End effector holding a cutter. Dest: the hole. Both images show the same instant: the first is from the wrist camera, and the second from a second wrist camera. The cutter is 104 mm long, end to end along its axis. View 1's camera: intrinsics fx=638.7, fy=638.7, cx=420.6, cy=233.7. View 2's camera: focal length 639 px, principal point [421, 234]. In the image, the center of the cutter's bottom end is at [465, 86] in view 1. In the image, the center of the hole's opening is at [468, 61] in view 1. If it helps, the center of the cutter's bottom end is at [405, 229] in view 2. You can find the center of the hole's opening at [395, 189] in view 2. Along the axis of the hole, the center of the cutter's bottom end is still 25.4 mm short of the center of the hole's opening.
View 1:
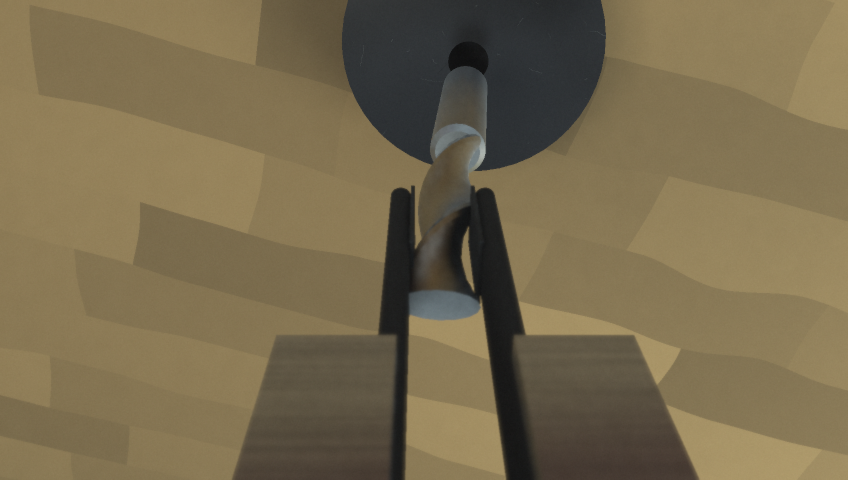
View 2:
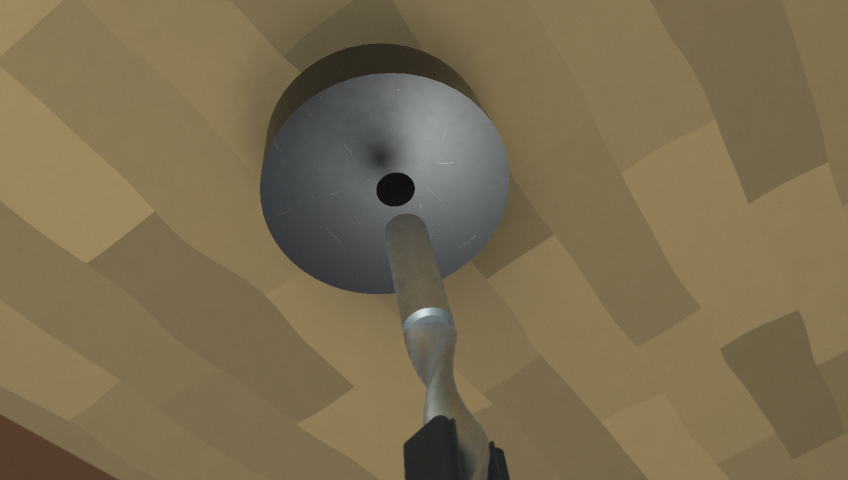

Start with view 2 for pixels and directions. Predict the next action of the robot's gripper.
It's lined up and straight, so push it straight in.
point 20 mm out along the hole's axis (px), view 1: [466, 81]
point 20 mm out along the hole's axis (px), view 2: [402, 220]
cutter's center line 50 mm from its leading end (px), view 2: [431, 340]
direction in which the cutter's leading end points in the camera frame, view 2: [-0.15, -0.53, 0.83]
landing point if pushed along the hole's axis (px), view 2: [395, 189]
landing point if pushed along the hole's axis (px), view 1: [468, 61]
